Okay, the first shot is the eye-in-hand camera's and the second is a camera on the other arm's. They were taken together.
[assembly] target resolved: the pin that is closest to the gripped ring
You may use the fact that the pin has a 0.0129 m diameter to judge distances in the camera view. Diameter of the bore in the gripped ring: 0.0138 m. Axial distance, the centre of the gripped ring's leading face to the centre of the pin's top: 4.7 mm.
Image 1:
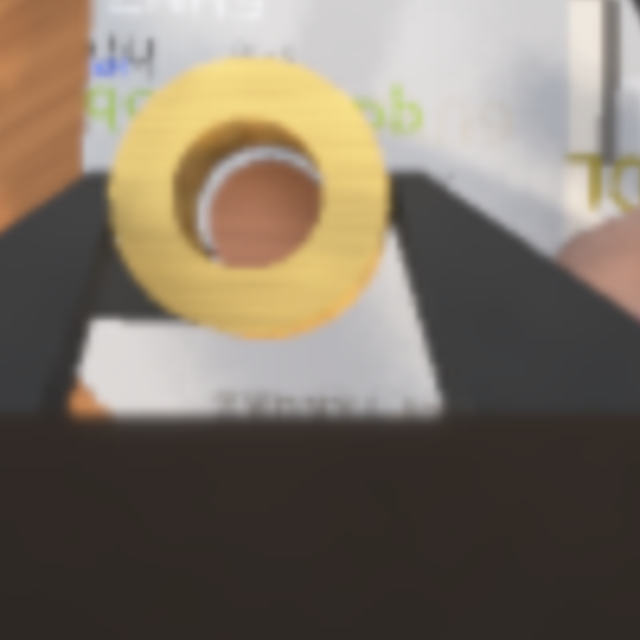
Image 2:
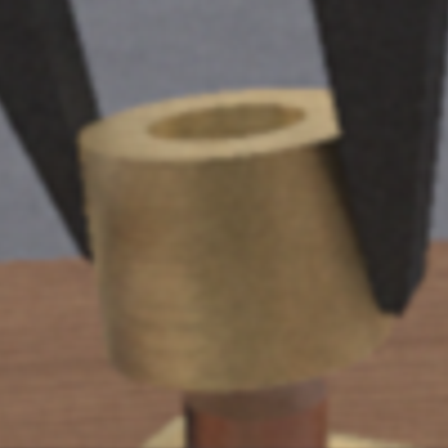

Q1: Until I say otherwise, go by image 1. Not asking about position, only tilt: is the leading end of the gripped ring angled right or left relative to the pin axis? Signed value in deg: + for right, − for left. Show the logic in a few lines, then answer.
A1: Leading end at (265, 215)
10 mm back along its center line: (257, 204)
If it were straight, that would be at (266, 205)
The difference has a component of 9.5 px left
At about 10.5 px/mm, that's 9.5 / 10.5 = 0.9 mm
Its top leans asin(0.9 / 10) = 5° that way, so its leading end points right
So: 5
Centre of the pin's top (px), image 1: (269, 219)
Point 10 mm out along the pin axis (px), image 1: (270, 210)
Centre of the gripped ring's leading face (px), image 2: (249, 340)
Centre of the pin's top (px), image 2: (254, 390)
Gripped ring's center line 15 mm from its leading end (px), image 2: (231, 174)
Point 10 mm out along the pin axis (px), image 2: (252, 283)
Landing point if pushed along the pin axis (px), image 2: (250, 389)
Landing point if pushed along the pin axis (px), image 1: (265, 219)
